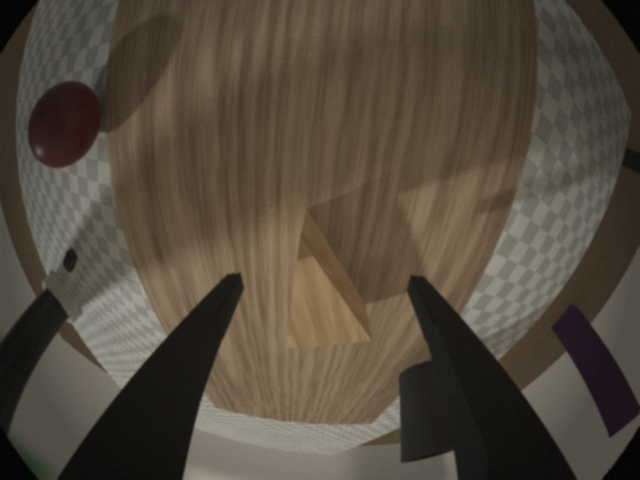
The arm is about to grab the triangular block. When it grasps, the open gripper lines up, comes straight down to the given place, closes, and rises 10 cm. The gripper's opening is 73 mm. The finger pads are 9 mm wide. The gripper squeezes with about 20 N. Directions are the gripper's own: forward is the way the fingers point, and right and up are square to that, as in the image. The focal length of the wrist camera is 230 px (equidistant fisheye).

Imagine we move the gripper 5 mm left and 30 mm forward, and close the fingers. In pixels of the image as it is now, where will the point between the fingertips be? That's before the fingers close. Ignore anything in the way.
[317, 245]

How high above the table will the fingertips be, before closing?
10 mm

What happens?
It's held firmly, and lifts cleanly.

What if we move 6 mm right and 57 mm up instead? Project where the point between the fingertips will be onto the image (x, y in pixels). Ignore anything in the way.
[345, 139]

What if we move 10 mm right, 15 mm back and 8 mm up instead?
[353, 293]
